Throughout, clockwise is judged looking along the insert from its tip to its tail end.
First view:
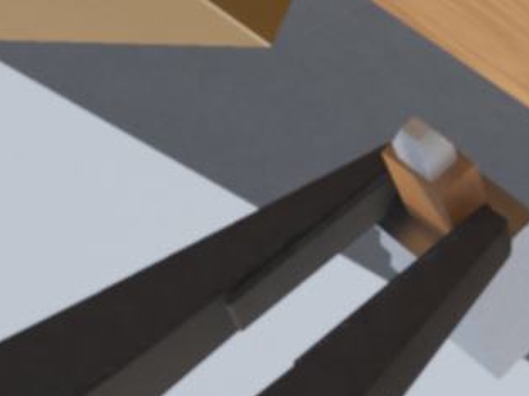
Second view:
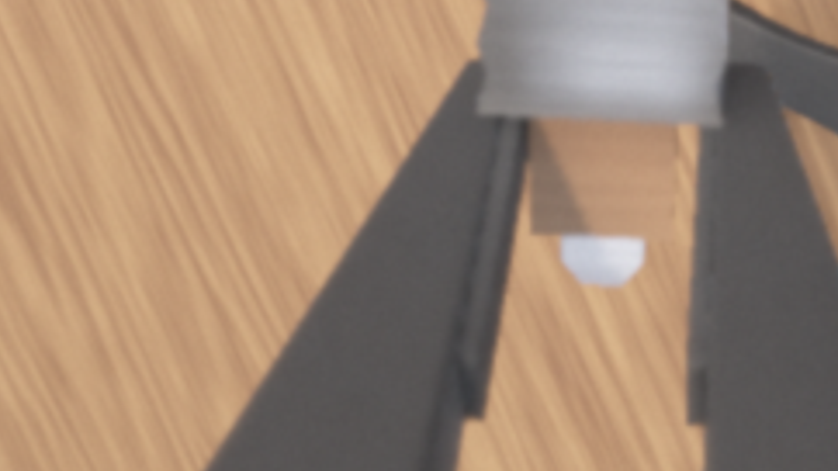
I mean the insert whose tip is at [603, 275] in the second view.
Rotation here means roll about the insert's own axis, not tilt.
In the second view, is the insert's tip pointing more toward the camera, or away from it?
Away
